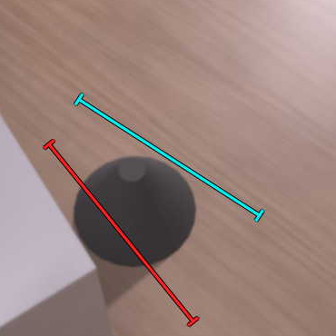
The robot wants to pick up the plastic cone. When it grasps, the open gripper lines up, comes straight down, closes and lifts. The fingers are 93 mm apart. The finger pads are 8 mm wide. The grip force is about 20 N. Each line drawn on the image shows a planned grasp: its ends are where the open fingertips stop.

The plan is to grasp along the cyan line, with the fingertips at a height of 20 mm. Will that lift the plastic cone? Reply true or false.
false
